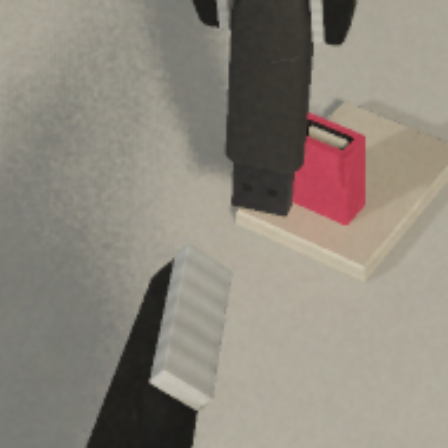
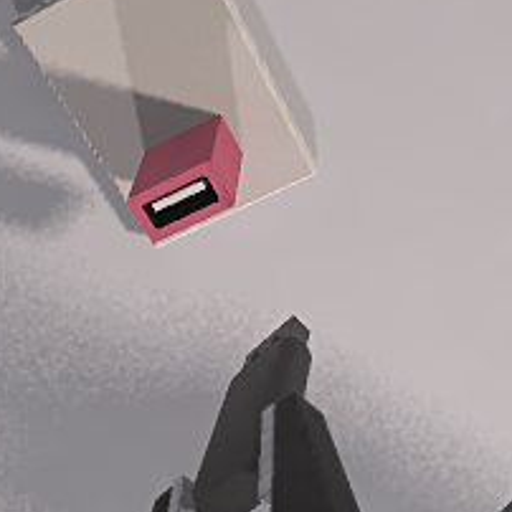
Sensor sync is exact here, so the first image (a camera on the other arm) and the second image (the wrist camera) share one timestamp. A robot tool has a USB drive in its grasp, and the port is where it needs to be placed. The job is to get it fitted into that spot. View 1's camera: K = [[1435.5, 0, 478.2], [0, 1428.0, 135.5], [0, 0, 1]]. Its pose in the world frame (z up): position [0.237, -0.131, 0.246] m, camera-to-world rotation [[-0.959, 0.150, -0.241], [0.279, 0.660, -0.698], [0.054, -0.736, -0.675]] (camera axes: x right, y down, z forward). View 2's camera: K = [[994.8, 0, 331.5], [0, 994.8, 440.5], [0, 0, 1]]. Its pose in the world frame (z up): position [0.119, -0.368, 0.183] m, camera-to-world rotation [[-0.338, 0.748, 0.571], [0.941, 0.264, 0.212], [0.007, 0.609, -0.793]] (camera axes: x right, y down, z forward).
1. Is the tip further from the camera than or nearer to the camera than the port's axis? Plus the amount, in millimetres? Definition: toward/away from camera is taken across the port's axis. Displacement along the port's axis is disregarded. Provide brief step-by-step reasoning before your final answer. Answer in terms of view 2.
View 2: tip at (278, 343), port at (180, 203)
View 1: tip at (261, 205), port at (325, 134)
Let g be the gap along the axis, d the offset away from view 2's camera, and s the offset to the right in view 2
s ≈ 20.2 mm
In view 2 it looks 18.6 mm out along the axis: 0.43 g + 0.9 d - 0.12 s = 18.6
In view 1 it looks -14.7 mm out along the axis: 0.74 g - 0.22 d - 0.64 s = -14.7
Solving: g = 4.0 mm, d = 21.5 mm
Answer: 21.5 mm further
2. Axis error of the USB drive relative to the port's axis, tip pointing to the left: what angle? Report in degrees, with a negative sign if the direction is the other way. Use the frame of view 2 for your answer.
-6
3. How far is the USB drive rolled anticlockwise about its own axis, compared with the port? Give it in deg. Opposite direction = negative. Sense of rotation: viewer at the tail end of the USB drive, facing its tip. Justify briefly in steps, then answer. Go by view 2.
Across its tip, its midline runs from (269, 335) to (287, 352)
Matched to the port, that would run from (272, 333) to (283, 354)
So it's rolled about 18° anticlockwise
Answer: +18
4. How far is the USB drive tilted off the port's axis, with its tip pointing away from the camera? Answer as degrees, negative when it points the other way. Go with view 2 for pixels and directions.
+8
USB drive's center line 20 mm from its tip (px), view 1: (266, 127)
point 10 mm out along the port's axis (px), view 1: (324, 101)
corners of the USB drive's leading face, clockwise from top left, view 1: (237, 193), (292, 205), (286, 218), (230, 206)
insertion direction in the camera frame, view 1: [-0.05, 0.74, 0.67]
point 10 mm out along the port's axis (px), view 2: (173, 229)
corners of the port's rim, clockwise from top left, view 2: (140, 205), (205, 174), (220, 200), (156, 230)
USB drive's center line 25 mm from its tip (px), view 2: (260, 406)
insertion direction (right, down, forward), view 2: [-0.01, -0.61, 0.79]
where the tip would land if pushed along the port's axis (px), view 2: (279, 331)
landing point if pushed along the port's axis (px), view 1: (262, 219)
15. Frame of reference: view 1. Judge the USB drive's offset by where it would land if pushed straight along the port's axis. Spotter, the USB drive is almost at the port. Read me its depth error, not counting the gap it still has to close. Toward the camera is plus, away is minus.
+25.8 mm
